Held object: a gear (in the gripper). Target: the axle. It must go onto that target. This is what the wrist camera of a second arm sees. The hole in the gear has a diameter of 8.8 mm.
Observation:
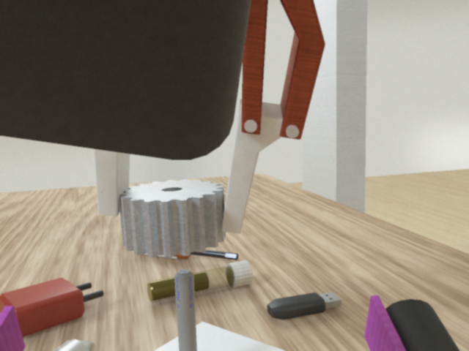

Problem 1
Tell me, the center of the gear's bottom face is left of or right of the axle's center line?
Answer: Left

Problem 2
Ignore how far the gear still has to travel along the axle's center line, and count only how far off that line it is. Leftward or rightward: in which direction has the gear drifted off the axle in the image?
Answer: Leftward

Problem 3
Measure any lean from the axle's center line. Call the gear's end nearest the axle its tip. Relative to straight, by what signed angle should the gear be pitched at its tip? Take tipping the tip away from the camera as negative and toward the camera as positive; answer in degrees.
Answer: +2°

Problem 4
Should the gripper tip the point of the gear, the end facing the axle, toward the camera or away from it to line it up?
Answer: Toward the camera

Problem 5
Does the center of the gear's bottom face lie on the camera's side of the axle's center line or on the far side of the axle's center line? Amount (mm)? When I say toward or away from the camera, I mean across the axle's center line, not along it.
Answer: Camera's side, 3.7 mm

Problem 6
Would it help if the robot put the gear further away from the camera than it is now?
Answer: Yes
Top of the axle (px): [183, 271]
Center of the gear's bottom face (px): [175, 239]
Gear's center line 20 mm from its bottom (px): [172, 193]
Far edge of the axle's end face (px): [183, 269]
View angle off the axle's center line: 69°
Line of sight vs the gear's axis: 72°
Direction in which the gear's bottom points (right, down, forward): [0.04, 0.98, 0.18]
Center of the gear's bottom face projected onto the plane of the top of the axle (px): [177, 274]
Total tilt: 2°
